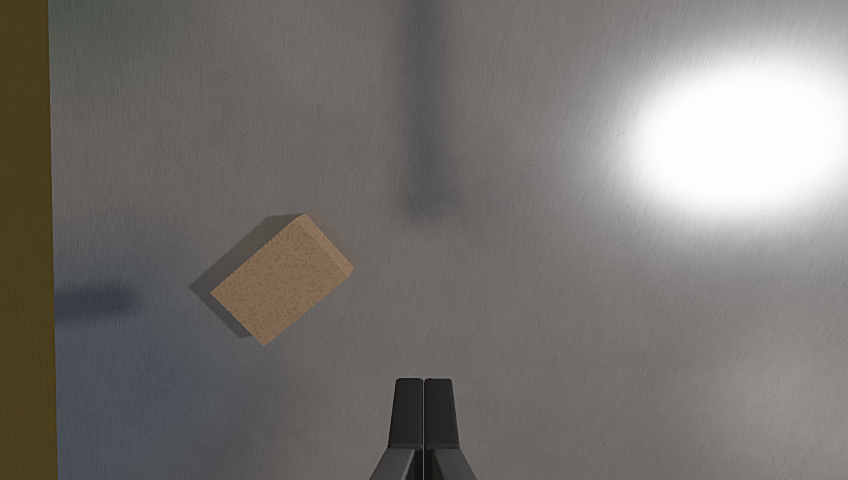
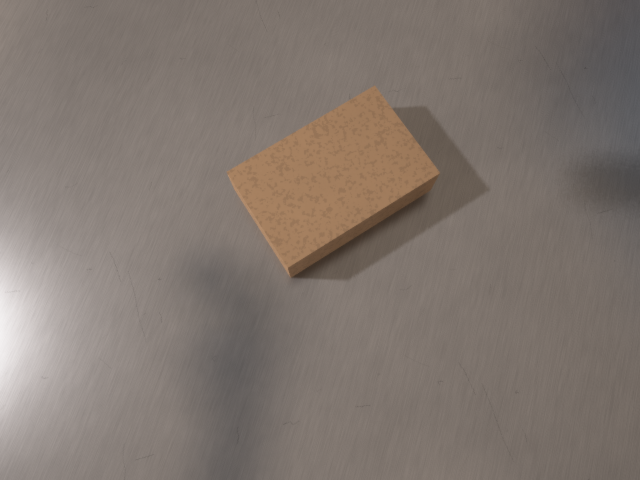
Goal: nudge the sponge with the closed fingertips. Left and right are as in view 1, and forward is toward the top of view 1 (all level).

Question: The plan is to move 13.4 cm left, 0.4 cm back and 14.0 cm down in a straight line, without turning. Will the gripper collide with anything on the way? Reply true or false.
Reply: false
